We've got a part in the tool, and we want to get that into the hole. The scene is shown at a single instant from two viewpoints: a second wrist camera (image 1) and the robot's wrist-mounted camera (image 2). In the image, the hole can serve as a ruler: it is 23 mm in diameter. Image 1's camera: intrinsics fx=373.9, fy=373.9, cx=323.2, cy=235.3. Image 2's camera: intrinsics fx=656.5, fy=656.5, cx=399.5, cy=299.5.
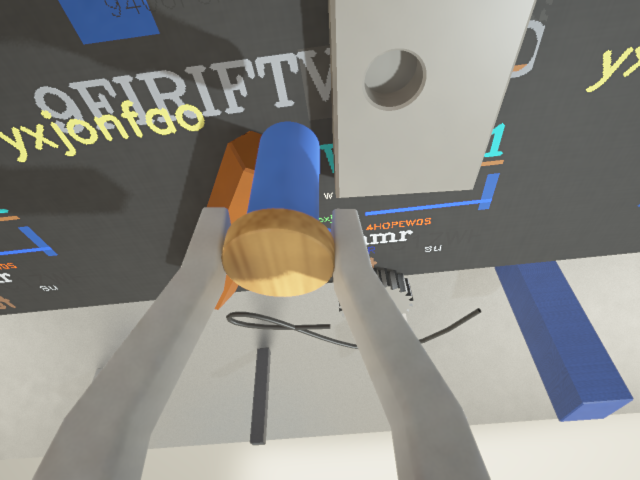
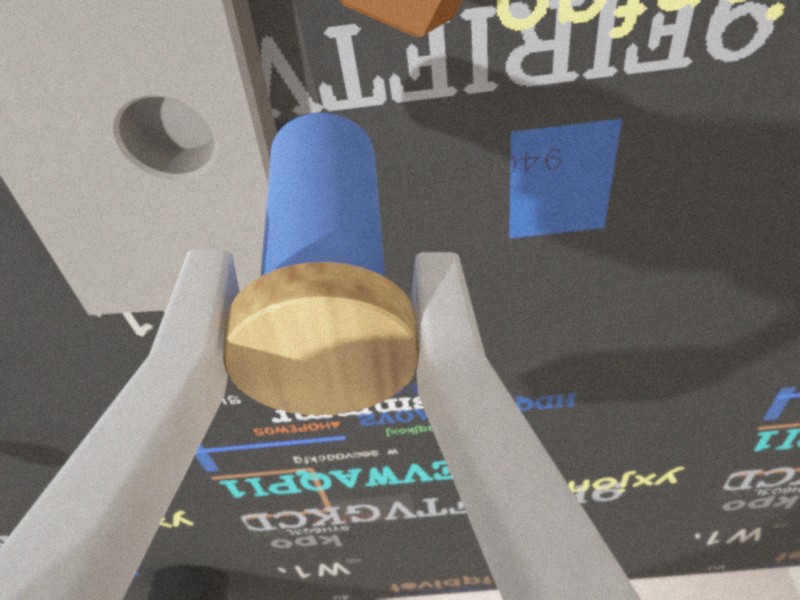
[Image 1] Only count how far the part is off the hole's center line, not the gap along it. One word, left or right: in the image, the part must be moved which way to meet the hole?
right

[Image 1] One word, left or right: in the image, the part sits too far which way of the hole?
left

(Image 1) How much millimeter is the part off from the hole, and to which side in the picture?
42.5 mm to the left

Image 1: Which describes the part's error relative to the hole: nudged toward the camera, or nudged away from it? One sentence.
It's nudged away from the camera.

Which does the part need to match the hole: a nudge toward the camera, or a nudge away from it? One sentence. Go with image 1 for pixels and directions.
It needs a nudge toward the camera.

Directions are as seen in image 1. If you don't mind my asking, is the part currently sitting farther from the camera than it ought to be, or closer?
farther

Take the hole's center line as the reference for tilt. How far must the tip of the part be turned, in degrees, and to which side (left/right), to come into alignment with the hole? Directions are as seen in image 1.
2.2 degrees, left

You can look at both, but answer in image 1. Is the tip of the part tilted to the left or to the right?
The tip is tilted to the right.

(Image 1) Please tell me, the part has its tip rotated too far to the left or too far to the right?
Too far to the right.
